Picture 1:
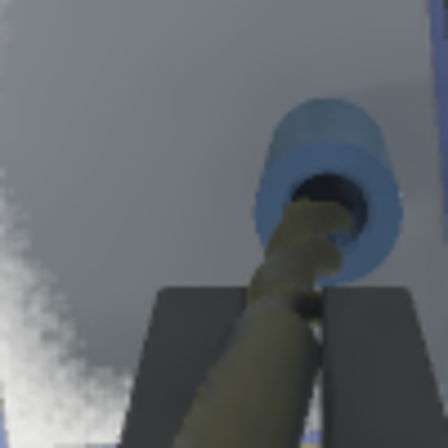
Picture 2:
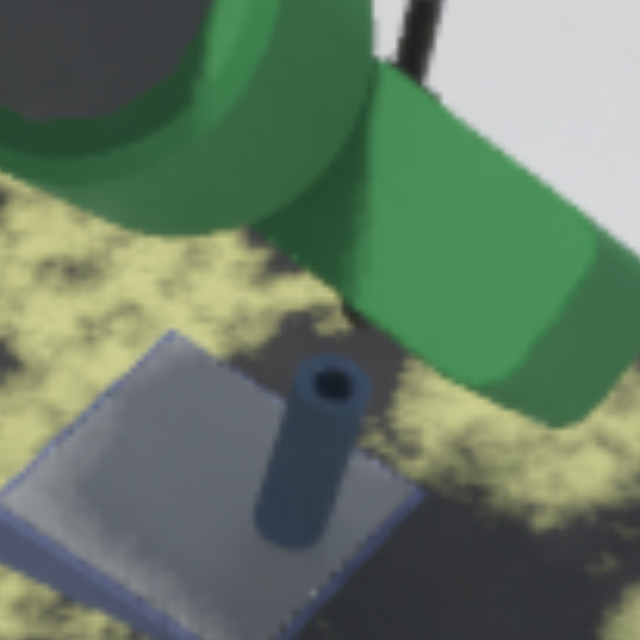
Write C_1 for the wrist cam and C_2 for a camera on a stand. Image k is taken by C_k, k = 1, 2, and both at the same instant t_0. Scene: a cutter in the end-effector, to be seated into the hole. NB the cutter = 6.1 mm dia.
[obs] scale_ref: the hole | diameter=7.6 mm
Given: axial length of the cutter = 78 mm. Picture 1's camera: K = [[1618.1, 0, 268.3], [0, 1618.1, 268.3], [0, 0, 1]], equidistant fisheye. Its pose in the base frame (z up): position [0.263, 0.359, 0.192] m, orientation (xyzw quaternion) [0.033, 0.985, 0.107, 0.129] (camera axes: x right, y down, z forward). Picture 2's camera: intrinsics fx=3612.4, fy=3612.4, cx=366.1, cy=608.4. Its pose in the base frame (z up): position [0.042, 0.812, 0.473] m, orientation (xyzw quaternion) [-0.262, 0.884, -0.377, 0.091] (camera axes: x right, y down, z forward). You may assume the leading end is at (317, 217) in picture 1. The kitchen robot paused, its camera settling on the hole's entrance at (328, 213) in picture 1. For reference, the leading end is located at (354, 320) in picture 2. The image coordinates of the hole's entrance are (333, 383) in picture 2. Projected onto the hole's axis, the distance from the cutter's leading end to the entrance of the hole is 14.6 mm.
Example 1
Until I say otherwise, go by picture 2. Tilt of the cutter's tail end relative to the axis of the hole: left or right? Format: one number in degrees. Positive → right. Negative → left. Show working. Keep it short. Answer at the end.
Leading end at (354, 320)
50 mm back along its center line: (400, 112)
If it were straight, that would be at (417, 120)
The difference has a component of 18.4 px left
At about 5.94 px/mm, that's 18.4 / 5.94 = 3.1 mm
Its tail end leans asin(3.1 / 50) = 4° that way, so its leading end points right
Final answer: -4

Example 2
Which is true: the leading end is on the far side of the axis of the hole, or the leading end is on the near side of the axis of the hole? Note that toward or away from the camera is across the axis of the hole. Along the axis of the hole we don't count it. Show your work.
Leading end at (354, 320), hole at (333, 383)
Gap along the axis ≈ 14.6 mm
Pushed straight in, it lands at (336, 374)
Its miss has a component of 9.3 px to the far side
Scale that way ≈ 3.97 px/mm
Offset = 9.3 / 3.97 = 2.3 mm
Final answer: far side
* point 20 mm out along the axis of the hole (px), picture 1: (328, 254)
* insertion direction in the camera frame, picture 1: [0.03, -0.21, 0.98]
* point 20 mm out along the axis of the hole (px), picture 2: (357, 308)
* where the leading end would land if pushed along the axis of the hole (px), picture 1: (318, 191)

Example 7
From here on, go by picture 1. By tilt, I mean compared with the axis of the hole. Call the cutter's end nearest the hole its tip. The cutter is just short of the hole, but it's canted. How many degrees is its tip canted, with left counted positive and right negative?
-3°

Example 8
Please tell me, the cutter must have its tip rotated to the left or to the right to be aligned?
To the left.
